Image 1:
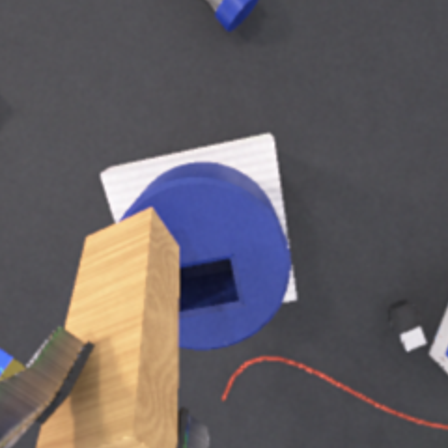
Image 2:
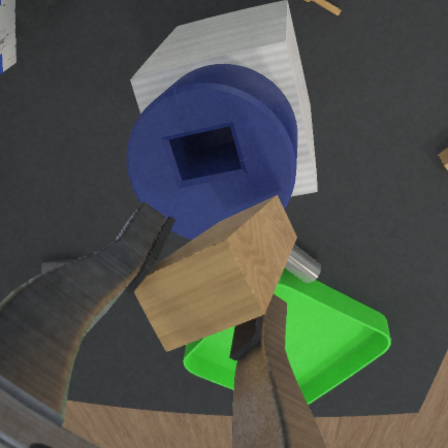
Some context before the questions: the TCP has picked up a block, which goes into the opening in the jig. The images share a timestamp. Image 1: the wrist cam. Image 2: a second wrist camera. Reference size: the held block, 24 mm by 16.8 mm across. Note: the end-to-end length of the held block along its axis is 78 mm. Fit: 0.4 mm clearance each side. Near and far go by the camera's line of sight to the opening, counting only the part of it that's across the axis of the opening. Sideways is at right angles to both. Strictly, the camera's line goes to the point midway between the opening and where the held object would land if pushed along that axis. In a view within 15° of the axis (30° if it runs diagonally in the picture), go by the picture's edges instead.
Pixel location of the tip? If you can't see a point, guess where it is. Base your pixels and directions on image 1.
(133, 241)

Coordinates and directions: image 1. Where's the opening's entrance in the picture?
(202, 288)

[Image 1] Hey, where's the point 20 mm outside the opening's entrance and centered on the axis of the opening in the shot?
(199, 310)

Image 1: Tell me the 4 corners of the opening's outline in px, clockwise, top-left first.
(164, 272), (230, 259), (239, 303), (176, 314)

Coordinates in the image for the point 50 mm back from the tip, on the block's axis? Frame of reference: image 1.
(118, 364)

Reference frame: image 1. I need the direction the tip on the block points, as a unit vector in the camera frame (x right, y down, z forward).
[-0.07, -0.73, 0.68]

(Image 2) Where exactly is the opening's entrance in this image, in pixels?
(204, 156)

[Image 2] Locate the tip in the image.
(257, 229)

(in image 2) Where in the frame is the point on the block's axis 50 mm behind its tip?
(225, 264)

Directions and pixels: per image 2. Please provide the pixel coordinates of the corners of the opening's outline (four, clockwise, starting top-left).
(167, 141), (229, 127), (241, 171), (180, 183)

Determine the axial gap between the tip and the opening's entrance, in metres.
0.0156 m

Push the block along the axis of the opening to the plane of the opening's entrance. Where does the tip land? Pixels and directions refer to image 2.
(261, 209)

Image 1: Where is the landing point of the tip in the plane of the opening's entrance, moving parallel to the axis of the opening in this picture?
(141, 228)

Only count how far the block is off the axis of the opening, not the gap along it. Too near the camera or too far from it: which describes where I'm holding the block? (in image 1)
Too near the camera.

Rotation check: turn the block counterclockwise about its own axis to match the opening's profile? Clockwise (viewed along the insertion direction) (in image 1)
no

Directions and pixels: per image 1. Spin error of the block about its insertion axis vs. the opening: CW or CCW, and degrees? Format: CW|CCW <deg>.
CCW 14

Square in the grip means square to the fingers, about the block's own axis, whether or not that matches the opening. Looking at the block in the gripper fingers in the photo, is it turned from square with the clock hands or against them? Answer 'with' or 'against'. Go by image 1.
with

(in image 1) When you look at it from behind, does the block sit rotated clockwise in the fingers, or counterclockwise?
clockwise

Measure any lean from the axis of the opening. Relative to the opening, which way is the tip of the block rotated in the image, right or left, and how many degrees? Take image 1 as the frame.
Left, 10 degrees

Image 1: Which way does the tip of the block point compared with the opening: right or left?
Left

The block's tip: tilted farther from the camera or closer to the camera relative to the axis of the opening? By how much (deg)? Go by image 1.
closer, 18°

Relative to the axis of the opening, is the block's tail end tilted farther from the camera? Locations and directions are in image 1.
yes

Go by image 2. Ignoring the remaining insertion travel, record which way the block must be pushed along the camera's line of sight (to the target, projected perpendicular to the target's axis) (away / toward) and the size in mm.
Toward, 13.7 mm
